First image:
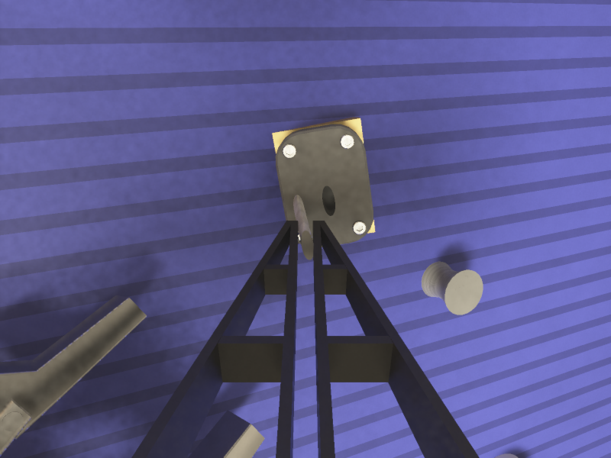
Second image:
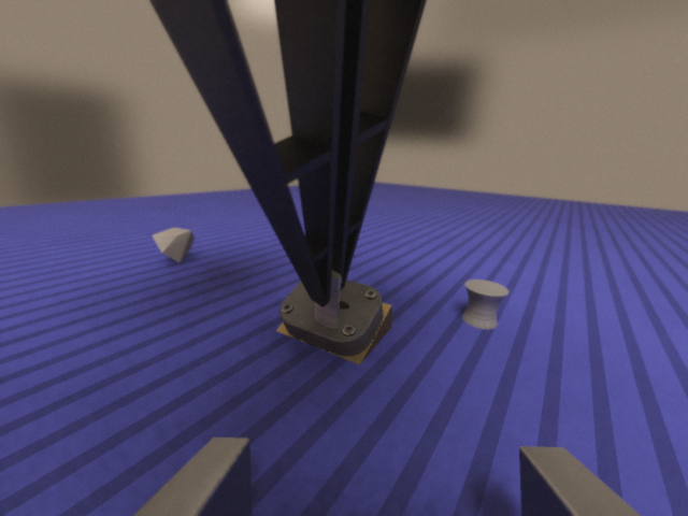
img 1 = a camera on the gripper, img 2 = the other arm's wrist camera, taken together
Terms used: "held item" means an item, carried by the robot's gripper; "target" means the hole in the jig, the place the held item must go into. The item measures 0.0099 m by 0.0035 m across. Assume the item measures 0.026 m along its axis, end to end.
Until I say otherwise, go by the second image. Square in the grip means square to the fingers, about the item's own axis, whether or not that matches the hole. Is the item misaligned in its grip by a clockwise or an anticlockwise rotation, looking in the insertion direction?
Anticlockwise

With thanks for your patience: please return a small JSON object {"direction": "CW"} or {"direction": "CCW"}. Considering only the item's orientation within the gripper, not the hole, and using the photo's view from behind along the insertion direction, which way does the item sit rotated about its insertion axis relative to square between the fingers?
{"direction": "CCW"}

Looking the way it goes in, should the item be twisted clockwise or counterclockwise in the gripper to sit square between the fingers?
It should be twisted clockwise in the gripper.

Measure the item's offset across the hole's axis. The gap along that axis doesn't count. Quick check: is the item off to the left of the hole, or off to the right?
It's off to the left.

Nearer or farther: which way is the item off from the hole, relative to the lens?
Nearer

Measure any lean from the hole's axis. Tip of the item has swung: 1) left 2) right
1

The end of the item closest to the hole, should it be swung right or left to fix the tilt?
It should be swung right.
